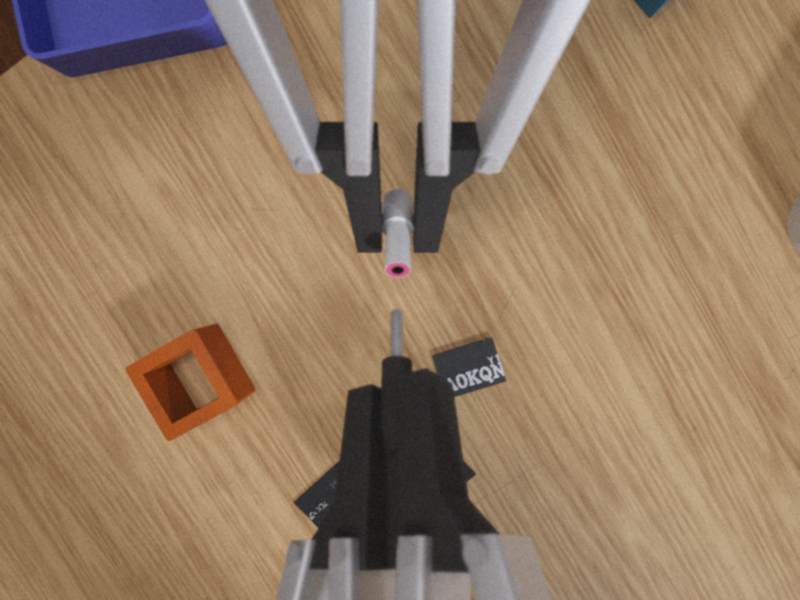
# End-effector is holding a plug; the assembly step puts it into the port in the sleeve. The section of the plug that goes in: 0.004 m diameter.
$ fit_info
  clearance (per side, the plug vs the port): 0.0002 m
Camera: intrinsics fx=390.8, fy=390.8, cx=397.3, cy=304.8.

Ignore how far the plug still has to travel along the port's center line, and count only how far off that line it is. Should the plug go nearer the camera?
Yes
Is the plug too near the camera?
No
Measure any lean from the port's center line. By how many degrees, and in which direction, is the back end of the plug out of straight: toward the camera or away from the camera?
2°, toward the camera
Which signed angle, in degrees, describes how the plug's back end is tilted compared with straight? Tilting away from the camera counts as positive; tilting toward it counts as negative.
-2°
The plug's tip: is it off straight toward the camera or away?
Away, by 2°.
